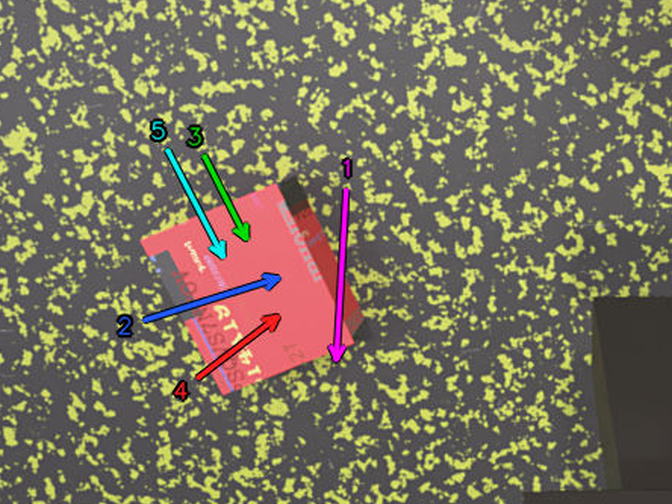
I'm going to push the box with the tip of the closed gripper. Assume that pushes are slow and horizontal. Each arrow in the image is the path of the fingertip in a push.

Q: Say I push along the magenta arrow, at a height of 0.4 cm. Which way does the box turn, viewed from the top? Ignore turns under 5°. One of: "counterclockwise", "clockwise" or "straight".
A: clockwise
